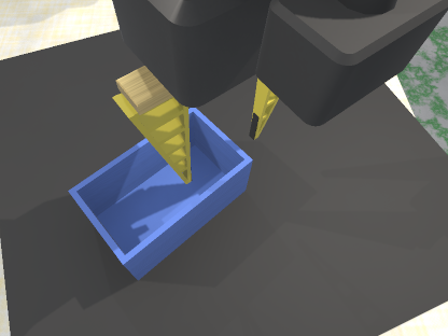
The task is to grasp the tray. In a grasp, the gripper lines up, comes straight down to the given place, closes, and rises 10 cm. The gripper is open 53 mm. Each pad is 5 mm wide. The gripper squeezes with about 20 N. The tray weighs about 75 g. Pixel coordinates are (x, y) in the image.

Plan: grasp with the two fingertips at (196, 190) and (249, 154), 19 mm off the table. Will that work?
Yes
